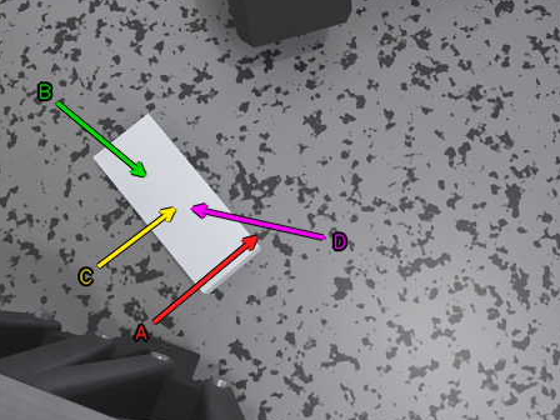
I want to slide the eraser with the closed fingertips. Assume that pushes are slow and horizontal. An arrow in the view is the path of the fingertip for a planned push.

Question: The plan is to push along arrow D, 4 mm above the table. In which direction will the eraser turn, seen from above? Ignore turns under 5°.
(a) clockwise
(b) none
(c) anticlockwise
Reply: a
